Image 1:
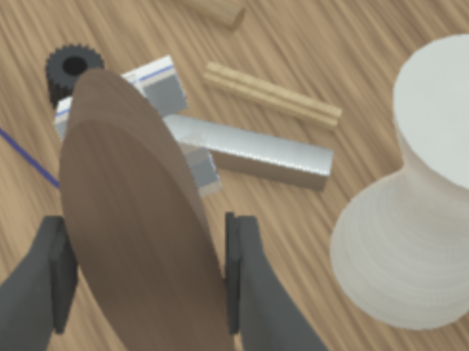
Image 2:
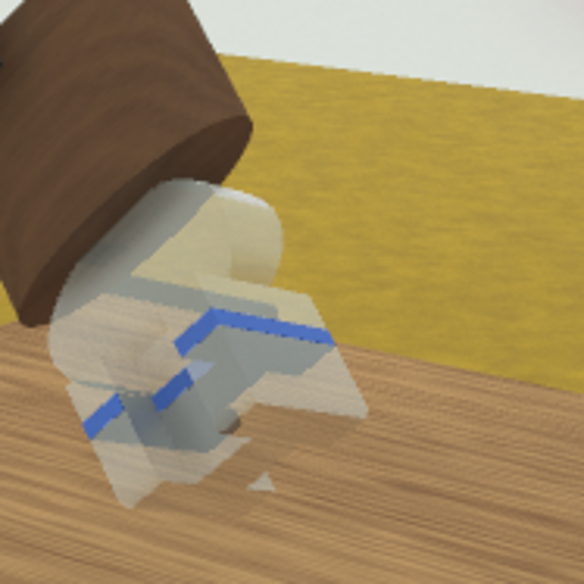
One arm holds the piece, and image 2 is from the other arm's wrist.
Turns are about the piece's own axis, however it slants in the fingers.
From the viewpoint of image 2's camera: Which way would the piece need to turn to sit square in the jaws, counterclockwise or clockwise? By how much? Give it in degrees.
counterclockwise, 22°
